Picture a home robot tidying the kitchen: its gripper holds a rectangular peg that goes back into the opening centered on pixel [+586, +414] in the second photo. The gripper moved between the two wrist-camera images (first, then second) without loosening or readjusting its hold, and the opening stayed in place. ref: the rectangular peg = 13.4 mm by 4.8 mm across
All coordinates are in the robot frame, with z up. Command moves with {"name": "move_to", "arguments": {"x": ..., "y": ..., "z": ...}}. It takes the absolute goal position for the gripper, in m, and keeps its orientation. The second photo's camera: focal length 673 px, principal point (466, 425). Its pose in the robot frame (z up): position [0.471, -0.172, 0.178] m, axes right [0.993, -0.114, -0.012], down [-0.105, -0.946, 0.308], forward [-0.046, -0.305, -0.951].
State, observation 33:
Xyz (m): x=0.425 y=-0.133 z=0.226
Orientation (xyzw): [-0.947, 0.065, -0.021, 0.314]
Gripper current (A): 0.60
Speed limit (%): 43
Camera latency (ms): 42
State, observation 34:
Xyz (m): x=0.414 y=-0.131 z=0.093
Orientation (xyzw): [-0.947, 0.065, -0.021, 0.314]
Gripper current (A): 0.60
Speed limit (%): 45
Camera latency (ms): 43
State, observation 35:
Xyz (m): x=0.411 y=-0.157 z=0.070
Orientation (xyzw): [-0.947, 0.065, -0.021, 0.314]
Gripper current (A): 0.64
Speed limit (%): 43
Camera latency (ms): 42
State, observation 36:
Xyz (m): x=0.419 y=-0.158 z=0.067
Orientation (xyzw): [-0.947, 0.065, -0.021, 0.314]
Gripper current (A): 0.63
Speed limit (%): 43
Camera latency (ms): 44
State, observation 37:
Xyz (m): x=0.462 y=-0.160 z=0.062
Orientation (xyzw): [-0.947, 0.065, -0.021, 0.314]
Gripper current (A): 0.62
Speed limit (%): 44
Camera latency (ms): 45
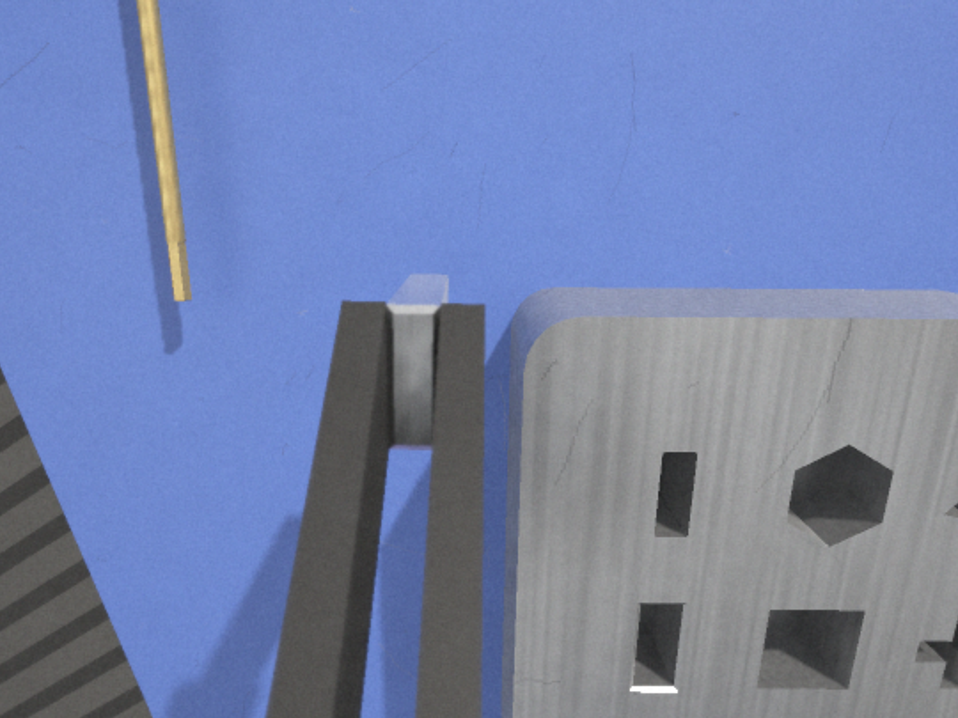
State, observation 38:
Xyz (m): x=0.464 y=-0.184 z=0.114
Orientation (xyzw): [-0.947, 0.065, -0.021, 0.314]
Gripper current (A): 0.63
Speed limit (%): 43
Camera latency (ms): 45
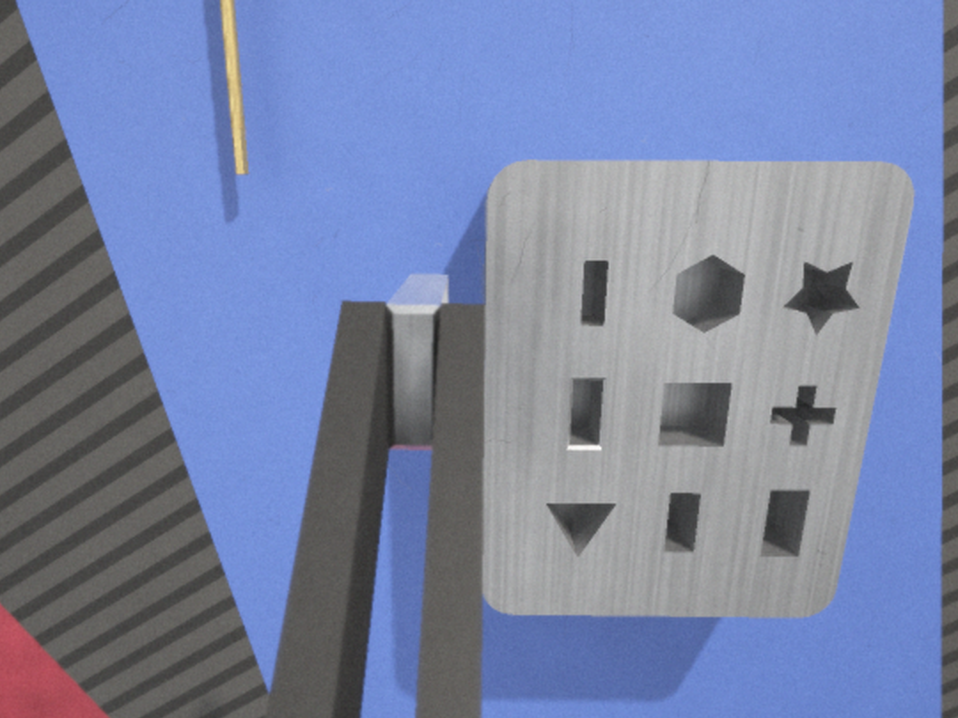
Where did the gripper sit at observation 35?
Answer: x=0.411 y=-0.157 z=0.070
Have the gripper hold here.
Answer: {"name": "move_to", "arguments": {"x": 0.464, "y": -0.184, "z": 0.114}}
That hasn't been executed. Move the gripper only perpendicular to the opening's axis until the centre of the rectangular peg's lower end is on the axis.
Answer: {"name": "move_to", "arguments": {"x": 0.491, "y": -0.216, "z": 0.114}}
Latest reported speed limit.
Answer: 43%
